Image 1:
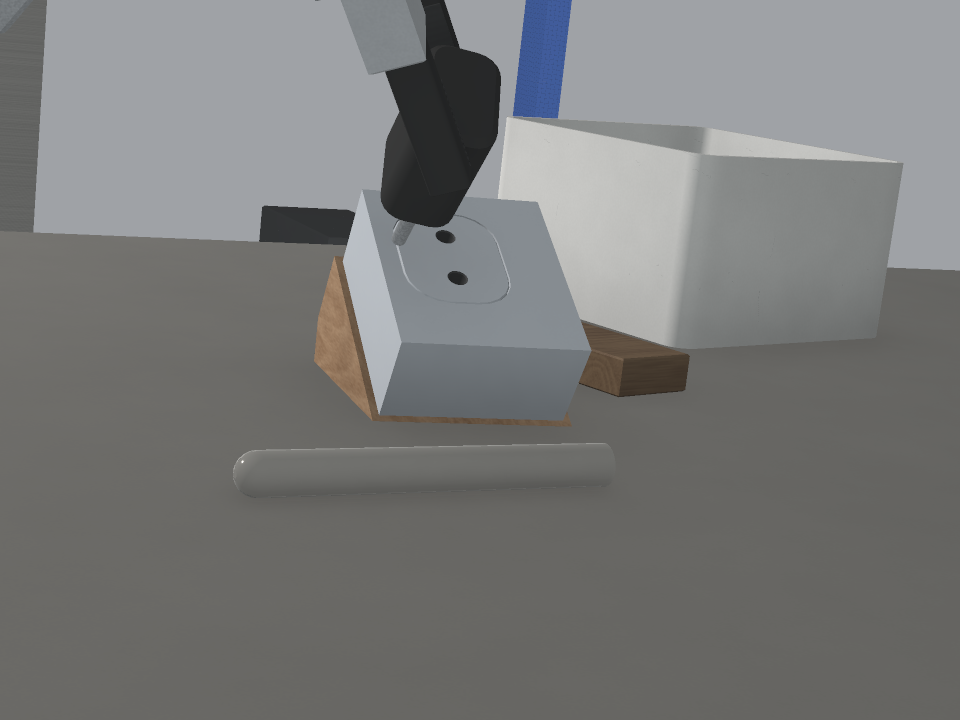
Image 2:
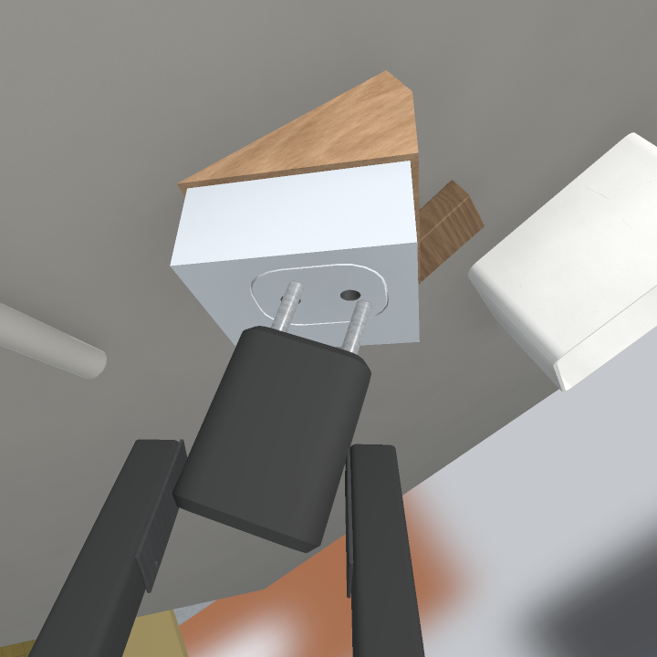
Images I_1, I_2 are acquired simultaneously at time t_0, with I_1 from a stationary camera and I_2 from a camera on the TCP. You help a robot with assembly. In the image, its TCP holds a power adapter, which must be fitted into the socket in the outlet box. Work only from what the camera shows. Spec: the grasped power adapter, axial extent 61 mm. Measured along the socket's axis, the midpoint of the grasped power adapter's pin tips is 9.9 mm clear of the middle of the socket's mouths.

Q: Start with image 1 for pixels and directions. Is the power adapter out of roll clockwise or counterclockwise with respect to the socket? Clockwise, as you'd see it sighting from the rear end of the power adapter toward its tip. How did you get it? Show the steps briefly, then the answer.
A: Across its tip, its midline runs from [393, 212] to [407, 216]
Matched to the socket, that would run from [393, 213] to [407, 214]
So it's rolled about 11° clockwise
So: Clockwise

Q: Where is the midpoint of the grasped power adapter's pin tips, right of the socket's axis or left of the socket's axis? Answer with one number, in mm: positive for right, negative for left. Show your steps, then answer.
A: Tip at [400, 214], socket at [451, 257]
Gap along the axis ≈ 9.9 mm
Pushed straight in, it lands at [393, 239]
Its miss has a component of 61.0 px left
Scale that way ≈ 3.31 px/mm
Offset = 61.0 / 3.31 = 18.4 mm
So: -18.4

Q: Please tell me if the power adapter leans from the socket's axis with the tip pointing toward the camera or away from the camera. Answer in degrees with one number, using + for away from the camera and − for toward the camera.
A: 16
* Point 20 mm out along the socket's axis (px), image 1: [467, 206]
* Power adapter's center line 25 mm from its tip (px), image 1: [424, 166]
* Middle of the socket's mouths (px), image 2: [320, 297]
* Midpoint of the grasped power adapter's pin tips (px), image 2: [330, 293]
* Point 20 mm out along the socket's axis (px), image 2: [318, 356]
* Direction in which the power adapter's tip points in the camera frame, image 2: [0.31, -0.87, 0.39]
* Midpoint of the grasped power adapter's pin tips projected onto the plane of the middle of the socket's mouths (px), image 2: [331, 263]

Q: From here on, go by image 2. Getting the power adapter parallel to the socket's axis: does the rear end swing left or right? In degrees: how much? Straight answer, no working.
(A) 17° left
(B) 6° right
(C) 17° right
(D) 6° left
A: C
